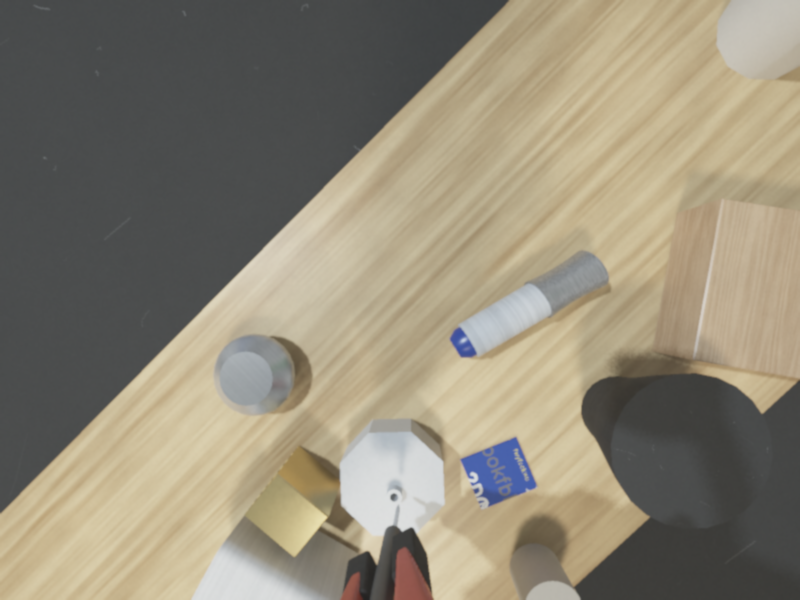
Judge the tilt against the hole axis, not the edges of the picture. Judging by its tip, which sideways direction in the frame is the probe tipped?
Right
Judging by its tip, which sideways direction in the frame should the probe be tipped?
Left
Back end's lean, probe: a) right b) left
b
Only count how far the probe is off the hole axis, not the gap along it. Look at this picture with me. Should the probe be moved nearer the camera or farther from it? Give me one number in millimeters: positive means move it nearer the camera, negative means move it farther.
-1.2 mm
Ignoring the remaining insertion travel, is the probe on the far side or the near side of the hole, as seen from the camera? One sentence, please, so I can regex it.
It is on the near side.
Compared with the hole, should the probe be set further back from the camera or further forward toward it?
Further back
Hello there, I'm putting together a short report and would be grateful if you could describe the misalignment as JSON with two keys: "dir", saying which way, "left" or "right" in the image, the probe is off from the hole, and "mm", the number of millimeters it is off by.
{"dir": "right", "mm": 2.7}
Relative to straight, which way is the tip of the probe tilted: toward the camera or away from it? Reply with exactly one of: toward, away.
toward
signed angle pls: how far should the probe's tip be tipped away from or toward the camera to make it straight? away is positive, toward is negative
+2°
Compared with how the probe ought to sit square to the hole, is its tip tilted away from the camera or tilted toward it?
Toward it
